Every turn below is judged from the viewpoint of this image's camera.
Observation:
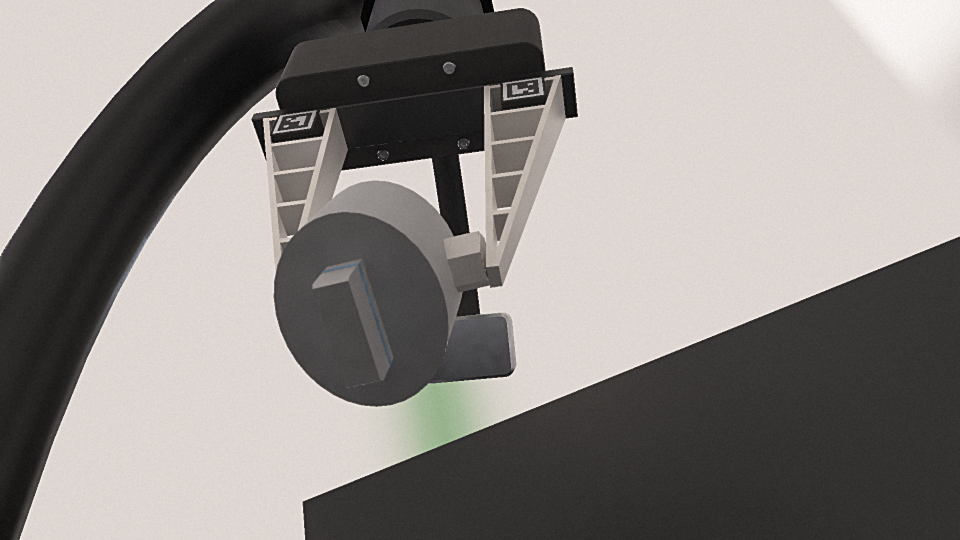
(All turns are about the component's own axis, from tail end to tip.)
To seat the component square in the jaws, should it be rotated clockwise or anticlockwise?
clockwise

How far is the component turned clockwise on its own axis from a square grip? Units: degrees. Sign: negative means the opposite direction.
-6
